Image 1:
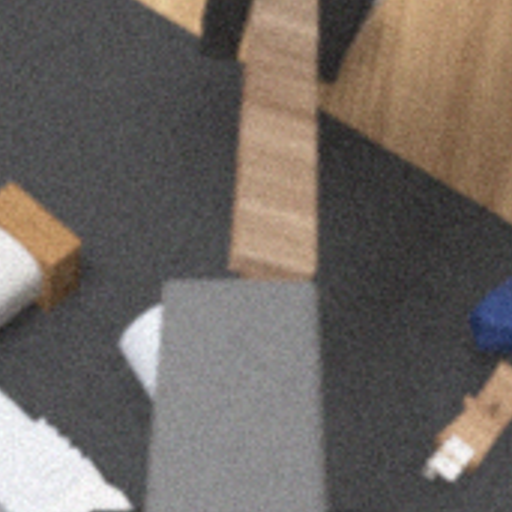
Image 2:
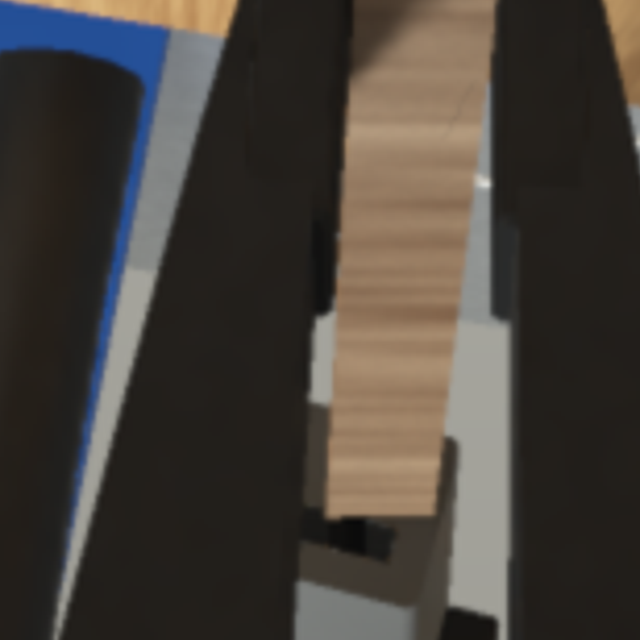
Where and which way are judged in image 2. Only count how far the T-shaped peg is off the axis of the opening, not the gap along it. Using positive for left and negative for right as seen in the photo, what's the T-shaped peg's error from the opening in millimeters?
-2 mm
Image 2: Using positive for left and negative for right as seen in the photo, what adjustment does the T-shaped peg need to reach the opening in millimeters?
+2 mm
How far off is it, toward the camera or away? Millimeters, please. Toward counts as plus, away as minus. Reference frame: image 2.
+1 mm
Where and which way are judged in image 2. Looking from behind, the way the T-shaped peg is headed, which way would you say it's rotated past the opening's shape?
Counterclockwise.
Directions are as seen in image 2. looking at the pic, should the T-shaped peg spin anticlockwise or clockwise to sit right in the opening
clockwise
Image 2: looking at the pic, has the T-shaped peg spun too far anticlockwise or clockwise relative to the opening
anticlockwise
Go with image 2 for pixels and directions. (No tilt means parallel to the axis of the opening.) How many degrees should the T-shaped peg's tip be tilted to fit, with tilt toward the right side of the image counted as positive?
2°
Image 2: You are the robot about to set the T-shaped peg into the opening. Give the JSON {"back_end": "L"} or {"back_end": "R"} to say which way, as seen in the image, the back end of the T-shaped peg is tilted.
{"back_end": "R"}
